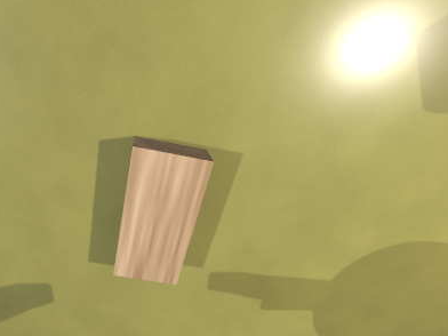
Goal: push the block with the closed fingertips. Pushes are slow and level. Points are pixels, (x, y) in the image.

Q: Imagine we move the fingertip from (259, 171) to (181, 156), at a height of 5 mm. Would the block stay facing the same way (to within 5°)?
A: No.
